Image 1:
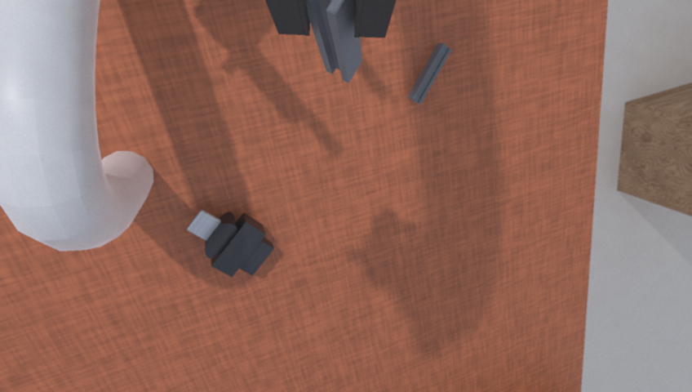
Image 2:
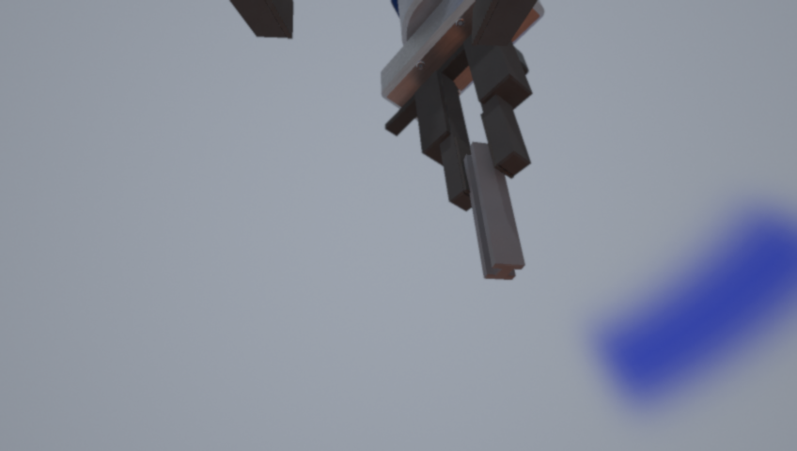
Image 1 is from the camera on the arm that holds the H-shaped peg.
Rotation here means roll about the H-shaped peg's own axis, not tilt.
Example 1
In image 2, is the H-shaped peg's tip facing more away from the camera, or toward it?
Toward

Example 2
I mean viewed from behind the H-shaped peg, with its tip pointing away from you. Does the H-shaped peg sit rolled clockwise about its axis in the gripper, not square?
Yes

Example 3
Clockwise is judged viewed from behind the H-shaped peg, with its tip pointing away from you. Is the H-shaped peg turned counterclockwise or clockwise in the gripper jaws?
Clockwise
